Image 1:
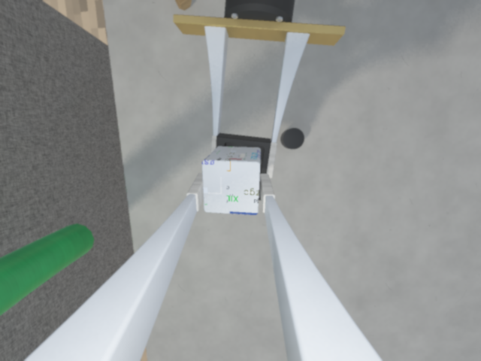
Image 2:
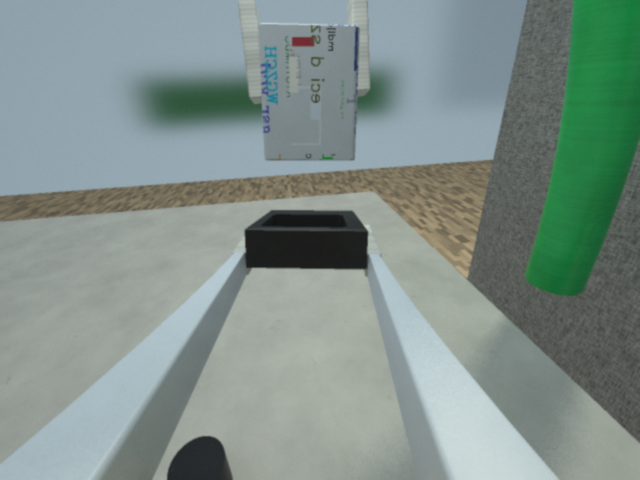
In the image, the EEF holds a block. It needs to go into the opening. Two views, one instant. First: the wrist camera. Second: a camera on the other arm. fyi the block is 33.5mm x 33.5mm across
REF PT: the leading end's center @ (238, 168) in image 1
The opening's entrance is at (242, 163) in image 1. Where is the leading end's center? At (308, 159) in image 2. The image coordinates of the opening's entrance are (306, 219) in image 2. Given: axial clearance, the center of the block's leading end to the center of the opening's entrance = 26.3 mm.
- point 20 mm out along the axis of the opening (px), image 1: (240, 171)
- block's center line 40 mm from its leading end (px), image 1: (231, 186)
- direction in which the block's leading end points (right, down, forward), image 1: [0.11, -0.32, 0.94]
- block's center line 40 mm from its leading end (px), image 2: (308, 51)
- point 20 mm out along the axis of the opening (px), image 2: (306, 174)
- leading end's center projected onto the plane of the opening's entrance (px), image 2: (308, 221)
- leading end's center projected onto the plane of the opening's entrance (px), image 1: (241, 158)

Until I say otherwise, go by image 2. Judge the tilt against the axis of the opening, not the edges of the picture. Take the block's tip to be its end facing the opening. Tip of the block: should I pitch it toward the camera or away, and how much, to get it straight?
Toward, 4°

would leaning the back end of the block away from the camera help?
yes

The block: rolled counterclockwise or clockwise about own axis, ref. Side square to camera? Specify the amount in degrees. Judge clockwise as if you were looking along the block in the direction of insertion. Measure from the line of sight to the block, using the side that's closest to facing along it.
counterclockwise, 2 deg

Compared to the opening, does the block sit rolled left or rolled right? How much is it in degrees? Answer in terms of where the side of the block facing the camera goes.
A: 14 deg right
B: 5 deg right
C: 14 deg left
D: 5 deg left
B

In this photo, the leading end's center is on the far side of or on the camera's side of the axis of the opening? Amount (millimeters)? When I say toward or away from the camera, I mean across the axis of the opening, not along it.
camera's side, 4.5 mm

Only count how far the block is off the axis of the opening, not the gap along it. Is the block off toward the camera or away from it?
toward

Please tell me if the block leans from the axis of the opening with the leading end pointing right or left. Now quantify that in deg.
0 deg

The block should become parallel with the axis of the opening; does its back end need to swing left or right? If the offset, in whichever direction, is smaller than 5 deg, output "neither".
neither

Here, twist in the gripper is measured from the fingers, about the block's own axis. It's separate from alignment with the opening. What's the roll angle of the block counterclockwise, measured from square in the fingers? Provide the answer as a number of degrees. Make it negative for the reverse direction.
0

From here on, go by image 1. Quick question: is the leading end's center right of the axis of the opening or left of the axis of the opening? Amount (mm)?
left, 2.2 mm

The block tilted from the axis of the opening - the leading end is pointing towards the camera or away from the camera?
away
